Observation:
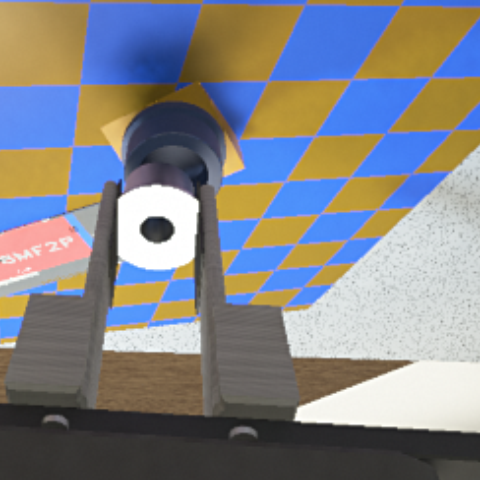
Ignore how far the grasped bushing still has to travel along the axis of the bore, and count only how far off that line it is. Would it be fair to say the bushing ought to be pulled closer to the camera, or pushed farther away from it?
pulled

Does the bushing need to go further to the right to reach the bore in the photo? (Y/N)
Y

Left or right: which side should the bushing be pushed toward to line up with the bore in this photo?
right

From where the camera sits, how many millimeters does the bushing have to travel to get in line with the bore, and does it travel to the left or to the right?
4 mm, to the right
